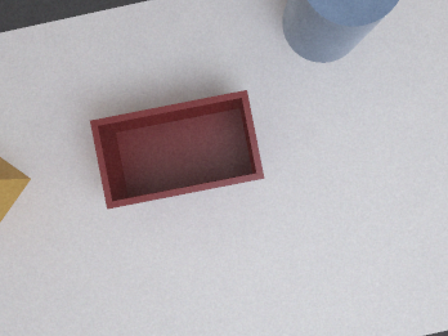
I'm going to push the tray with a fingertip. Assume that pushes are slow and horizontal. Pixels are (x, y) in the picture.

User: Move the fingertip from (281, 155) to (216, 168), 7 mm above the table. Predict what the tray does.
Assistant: It slides, and turns clockwise by about 15° (seen from above).
